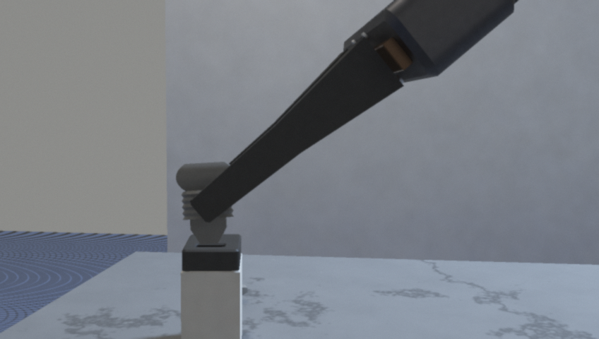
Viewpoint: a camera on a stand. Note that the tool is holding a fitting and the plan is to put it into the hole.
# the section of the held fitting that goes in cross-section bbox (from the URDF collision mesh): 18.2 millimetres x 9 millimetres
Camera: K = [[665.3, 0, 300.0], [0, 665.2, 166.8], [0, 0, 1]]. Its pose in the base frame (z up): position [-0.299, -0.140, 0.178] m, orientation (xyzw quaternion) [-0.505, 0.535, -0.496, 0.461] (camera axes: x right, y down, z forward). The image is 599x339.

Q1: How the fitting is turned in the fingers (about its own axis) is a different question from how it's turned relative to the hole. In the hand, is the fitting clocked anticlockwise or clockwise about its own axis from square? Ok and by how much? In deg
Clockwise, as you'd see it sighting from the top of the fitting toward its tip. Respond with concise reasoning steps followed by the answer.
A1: Across its tip, its midline runs from (200, 244) to (218, 243)
Square in the fingers, that would run from (200, 244) to (218, 243)
So it's rolled about 0°
Final answer: 0°

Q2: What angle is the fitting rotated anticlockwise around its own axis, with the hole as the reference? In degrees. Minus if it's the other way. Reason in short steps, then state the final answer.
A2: Across its tip, its midline runs from (200, 244) to (218, 243)
Matched to the hole, that would run from (200, 244) to (218, 243)
So it's rolled about 0°
Final answer: 0

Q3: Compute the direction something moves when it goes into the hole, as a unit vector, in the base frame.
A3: [0.00, 0.00, -1.00]

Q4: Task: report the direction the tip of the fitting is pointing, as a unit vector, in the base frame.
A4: [-0.13, -0.06, -0.99]

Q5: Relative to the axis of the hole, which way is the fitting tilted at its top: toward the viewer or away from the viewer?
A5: Away

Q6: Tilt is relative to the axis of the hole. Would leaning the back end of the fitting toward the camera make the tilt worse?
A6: No

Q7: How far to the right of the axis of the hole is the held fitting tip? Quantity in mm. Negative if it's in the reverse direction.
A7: -0.4
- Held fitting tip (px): (209, 243)
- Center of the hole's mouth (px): (210, 245)
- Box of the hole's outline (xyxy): [195, 243, 225, 246]
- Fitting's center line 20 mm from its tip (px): (207, 204)
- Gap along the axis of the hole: 29.3 mm
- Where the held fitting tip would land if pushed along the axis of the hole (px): (210, 299)
